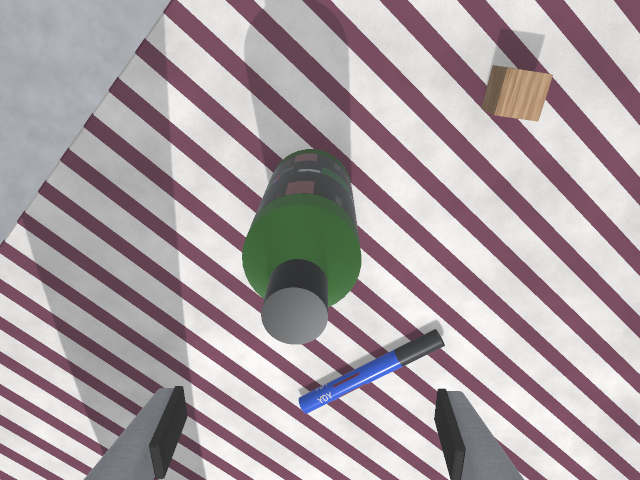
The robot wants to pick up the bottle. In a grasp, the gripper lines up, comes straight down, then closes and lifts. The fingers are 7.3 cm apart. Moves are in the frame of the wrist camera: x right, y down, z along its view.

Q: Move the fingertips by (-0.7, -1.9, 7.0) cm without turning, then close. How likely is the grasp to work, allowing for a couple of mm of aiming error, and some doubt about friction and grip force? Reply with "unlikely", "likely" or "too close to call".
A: likely

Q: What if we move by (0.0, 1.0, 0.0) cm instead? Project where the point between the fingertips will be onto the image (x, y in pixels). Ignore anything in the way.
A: (310, 435)

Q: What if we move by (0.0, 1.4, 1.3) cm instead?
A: (309, 432)

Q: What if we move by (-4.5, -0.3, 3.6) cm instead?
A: (188, 361)
